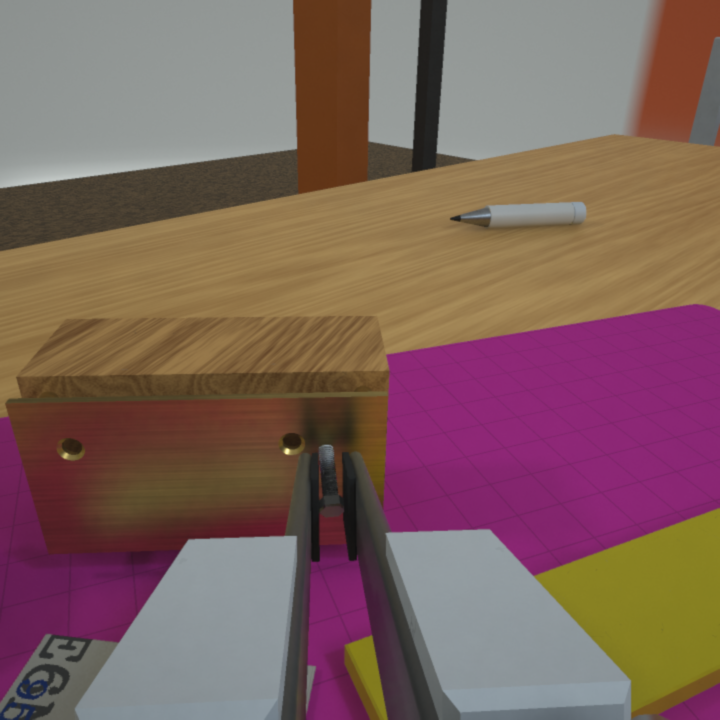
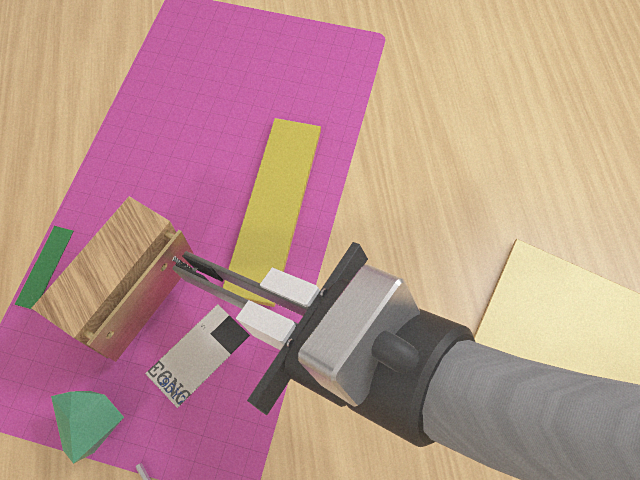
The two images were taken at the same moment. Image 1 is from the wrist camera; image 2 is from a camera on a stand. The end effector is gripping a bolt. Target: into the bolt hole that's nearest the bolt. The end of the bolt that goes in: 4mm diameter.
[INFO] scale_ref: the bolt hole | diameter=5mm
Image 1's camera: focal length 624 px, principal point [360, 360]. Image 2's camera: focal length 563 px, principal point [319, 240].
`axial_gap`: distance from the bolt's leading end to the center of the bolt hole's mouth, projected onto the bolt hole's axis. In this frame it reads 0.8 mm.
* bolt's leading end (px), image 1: [325, 448]
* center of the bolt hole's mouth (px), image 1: [291, 444]
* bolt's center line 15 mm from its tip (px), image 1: [331, 501]
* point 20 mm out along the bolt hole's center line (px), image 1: [289, 494]
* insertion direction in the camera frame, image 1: [-0.07, -0.46, 0.88]
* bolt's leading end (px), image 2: [173, 258]
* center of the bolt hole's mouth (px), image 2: [164, 267]
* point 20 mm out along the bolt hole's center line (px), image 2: [187, 281]
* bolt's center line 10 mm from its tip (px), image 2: [185, 266]
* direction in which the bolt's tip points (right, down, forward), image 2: [-0.82, -0.55, -0.16]
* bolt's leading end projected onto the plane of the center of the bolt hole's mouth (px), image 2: [172, 257]
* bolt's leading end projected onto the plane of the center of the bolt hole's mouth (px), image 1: [325, 446]

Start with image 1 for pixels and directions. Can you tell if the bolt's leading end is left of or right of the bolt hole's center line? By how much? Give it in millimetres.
right, 8.7 mm

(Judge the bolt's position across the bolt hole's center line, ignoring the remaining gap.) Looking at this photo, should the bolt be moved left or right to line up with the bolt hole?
It should be moved left.

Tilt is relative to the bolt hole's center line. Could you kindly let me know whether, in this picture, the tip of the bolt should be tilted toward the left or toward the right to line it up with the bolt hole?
The tip should be tilted toward the right.

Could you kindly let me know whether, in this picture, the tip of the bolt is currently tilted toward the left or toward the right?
The tip is tilted toward the left.

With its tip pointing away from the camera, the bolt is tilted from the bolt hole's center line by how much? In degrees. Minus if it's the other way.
-22

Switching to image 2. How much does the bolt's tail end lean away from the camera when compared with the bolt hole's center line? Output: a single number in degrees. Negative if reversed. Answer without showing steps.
22
